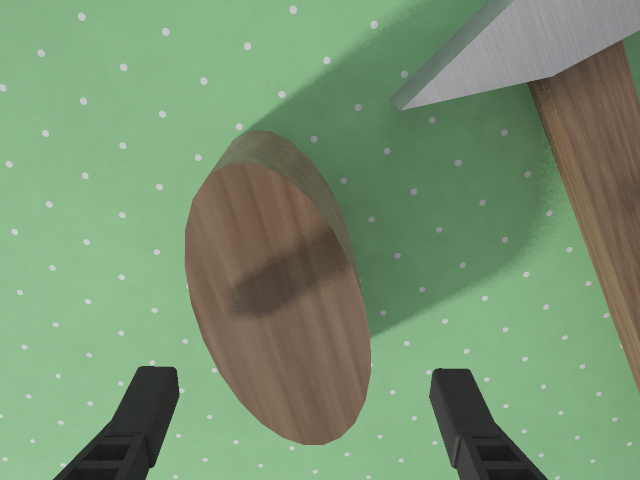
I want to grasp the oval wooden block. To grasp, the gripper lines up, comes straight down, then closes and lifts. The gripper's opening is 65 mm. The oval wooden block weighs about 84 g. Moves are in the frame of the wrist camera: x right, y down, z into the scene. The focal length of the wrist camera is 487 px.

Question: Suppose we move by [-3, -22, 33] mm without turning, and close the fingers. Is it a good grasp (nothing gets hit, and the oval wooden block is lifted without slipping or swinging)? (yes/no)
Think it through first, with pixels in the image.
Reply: Open fingertips: [198, 283] and [397, 285]
Their height above the table: 16 mm
Way in: clear.
The fingers overlap it by 25 mm from their tips.
Width at the pads: 48 mm
Once gripped, the pads press on it about 10° from head-on.
Weight: about 84 g
Center of mass: [286, 286], 2 mm horizontally from the middle of where it's gripped
The pads can hold that.
Answer: yes

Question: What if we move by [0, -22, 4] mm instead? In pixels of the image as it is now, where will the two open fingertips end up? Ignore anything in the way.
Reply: [183, 292] and [426, 295]

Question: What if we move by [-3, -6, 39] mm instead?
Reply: [202, 329] and [394, 330]
